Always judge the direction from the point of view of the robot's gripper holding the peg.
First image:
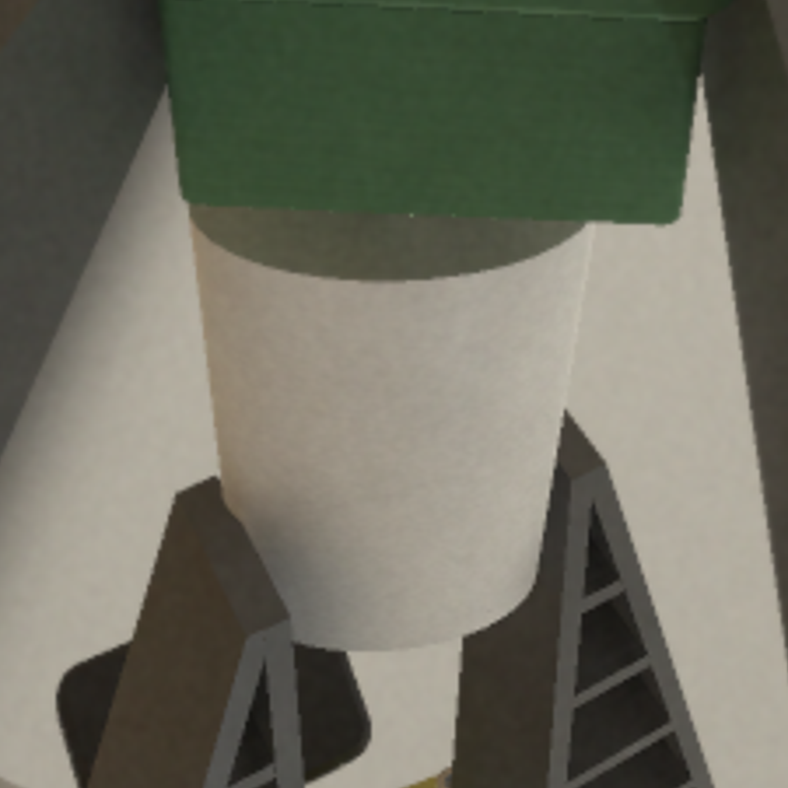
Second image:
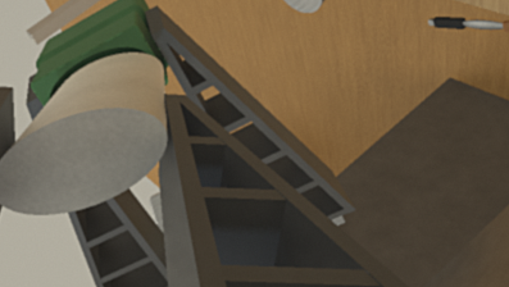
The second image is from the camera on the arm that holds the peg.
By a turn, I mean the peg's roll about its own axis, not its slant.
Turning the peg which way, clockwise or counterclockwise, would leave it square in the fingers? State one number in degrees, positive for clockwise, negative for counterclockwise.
25
